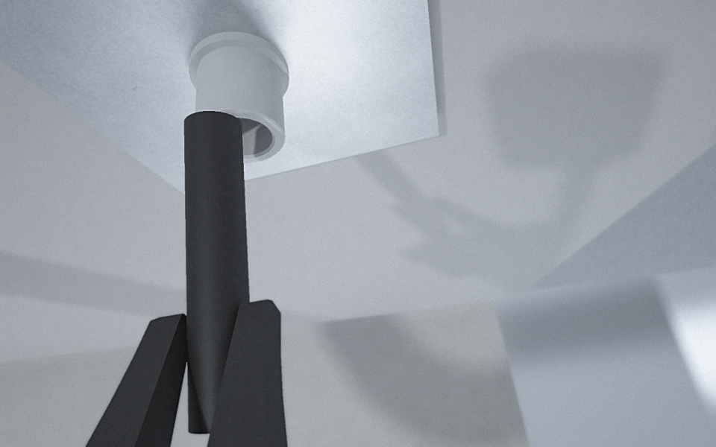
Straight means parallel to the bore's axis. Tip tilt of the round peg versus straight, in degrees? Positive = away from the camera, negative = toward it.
-11.3°
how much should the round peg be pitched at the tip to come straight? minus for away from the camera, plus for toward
-11.3°
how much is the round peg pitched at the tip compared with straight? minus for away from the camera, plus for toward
+11.3°
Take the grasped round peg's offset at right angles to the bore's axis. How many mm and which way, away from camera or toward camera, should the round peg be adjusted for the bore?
11.1 mm away from the camera.
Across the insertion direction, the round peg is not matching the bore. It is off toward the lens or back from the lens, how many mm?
Toward the lens, 11.1 mm.
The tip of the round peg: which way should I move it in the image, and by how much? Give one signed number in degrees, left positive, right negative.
-2.5°
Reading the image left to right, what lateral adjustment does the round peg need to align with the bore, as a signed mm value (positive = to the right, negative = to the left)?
+6.2 mm
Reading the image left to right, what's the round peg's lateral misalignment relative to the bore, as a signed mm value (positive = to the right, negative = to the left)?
-6.2 mm
